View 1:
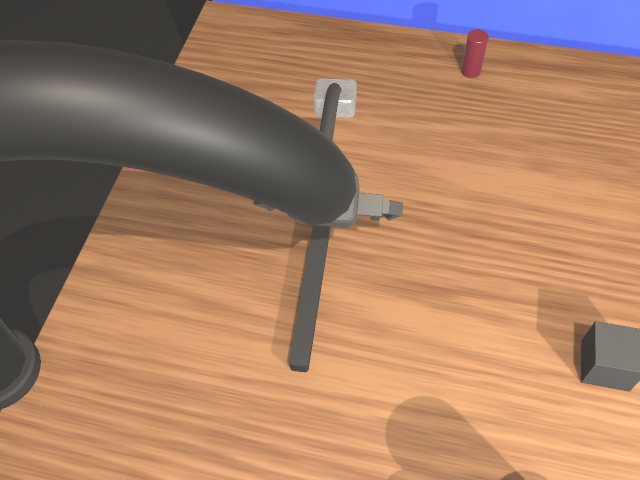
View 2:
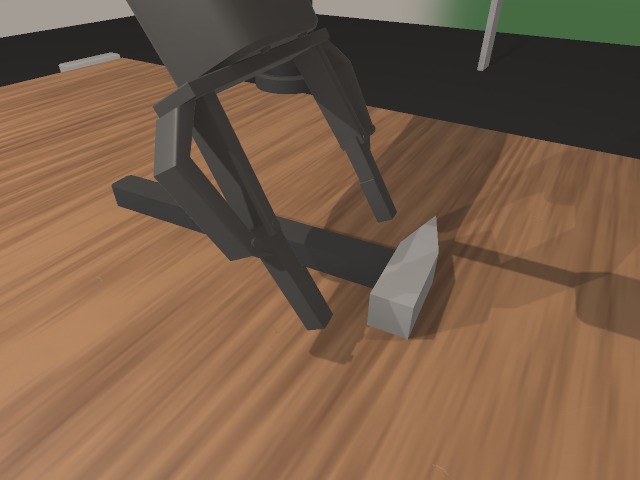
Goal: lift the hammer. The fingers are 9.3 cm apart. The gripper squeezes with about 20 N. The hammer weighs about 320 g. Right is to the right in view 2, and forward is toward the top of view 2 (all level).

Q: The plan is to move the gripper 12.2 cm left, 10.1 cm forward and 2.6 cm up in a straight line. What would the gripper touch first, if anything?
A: Nothing
